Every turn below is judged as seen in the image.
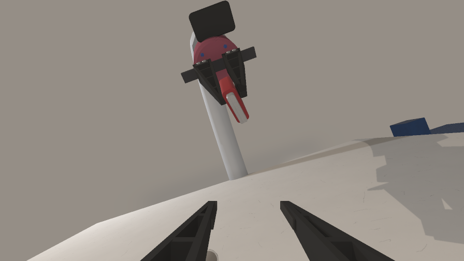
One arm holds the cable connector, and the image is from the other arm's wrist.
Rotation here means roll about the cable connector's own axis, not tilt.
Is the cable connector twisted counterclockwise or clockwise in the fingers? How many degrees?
counterclockwise, 9.3°
